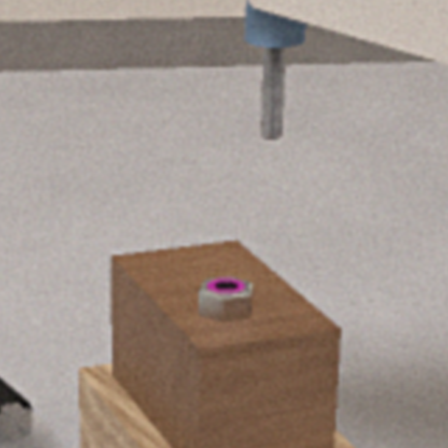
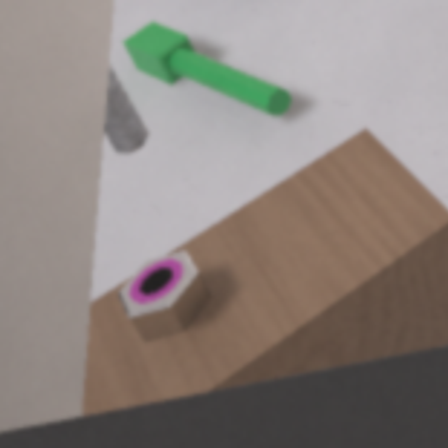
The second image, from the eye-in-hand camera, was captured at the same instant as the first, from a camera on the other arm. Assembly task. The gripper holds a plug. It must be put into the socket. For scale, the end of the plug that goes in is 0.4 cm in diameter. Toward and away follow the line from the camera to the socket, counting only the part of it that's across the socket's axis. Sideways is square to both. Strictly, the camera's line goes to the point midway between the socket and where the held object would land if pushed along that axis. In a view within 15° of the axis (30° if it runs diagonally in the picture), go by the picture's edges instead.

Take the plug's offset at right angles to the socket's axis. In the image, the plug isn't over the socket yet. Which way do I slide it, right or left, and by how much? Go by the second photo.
Left, 5.5 mm
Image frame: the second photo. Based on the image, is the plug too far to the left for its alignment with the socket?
No
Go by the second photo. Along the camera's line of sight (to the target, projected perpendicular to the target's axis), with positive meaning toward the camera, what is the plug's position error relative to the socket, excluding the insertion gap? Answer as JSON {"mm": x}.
{"mm": 10.8}
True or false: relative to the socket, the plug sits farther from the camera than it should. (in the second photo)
False
